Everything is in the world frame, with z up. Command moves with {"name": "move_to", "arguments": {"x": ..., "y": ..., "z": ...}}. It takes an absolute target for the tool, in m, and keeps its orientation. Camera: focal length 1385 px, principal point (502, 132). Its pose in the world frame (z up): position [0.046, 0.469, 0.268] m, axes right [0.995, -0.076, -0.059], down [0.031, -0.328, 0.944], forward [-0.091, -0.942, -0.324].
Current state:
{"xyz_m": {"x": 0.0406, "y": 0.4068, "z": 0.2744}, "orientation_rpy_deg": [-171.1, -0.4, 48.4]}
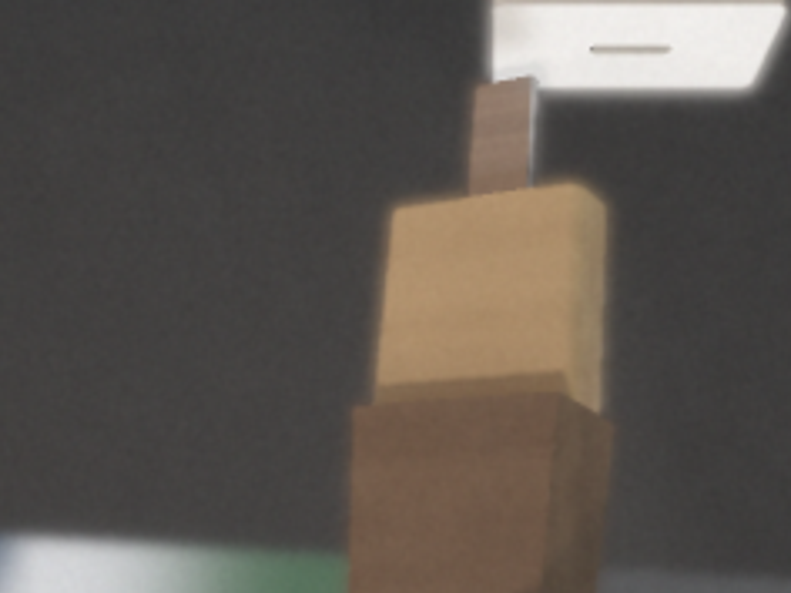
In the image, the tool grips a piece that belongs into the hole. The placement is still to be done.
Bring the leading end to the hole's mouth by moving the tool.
{"name": "move_to", "arguments": {"x": 0.0468, "y": 0.4074, "z": 0.2727}}
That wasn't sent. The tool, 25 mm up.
{"name": "move_to", "arguments": {"x": 0.0406, "y": 0.4068, "z": 0.2994}}
